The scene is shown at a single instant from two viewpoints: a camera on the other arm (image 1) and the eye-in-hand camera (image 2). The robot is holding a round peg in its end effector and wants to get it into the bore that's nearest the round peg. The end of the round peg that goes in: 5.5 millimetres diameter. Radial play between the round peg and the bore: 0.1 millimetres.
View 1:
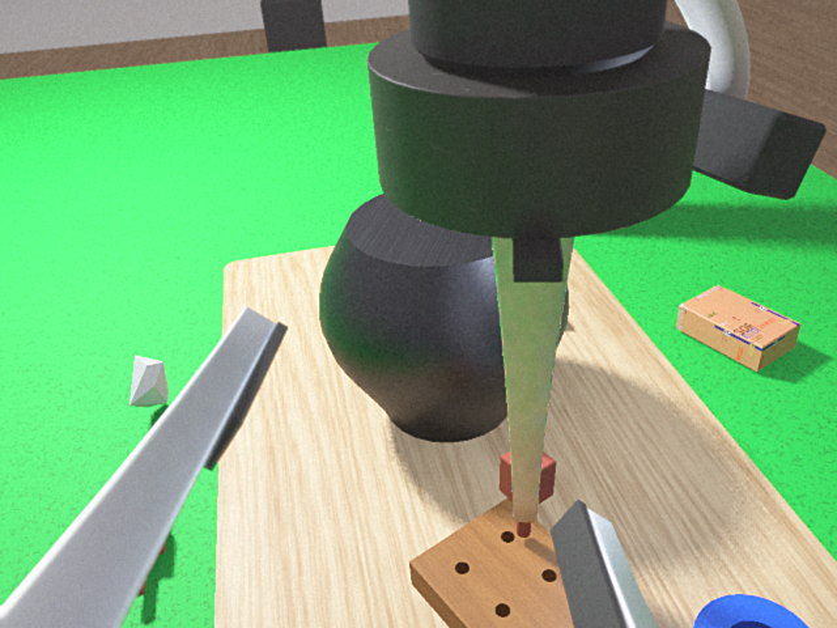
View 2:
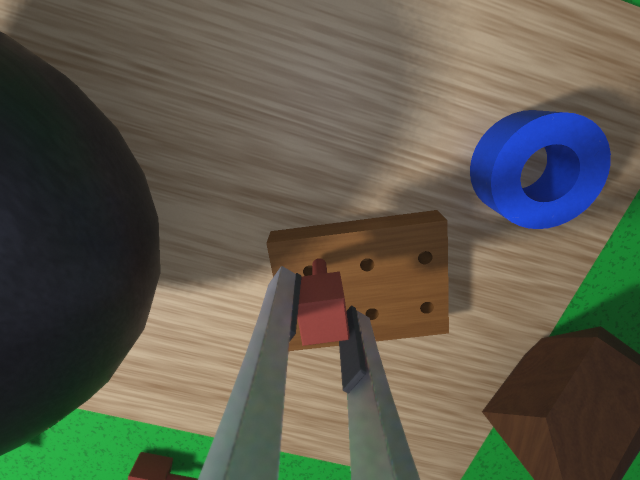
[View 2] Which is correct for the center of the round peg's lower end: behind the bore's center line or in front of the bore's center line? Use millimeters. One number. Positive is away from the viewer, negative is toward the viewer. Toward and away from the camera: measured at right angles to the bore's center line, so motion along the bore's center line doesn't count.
-4.9
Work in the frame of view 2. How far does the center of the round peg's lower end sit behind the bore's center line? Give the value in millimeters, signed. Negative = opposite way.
-4.9
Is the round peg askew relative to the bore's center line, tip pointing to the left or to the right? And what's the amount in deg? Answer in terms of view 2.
left, 2°
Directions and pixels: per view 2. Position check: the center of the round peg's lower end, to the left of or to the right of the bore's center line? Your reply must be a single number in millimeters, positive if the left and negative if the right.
-3.6
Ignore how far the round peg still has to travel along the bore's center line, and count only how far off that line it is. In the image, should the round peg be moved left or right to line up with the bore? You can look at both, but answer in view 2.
Left
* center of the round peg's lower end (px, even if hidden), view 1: (523, 533)
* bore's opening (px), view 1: (507, 536)
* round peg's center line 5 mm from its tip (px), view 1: (523, 524)
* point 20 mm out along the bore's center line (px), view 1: (508, 502)
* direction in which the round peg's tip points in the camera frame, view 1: [0.03, 0.82, 0.57]
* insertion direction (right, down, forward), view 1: [0.06, 0.83, 0.56]
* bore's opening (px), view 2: (310, 271)
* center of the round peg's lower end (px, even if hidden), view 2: (319, 264)
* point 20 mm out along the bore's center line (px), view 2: (308, 296)
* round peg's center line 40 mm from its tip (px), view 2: (322, 320)
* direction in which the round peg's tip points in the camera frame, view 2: [-0.03, -0.35, 0.94]
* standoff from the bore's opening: 2.9 mm
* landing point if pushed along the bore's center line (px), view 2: (319, 261)
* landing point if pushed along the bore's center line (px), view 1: (523, 538)
